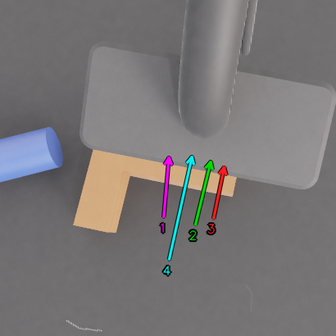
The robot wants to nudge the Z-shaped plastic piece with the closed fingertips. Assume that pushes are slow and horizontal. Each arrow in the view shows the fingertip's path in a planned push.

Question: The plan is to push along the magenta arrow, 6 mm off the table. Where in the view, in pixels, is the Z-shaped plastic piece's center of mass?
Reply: (167, 165)

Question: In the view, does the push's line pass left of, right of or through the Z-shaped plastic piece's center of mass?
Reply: Through it

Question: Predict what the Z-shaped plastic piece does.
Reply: It slides along with almost no turn.
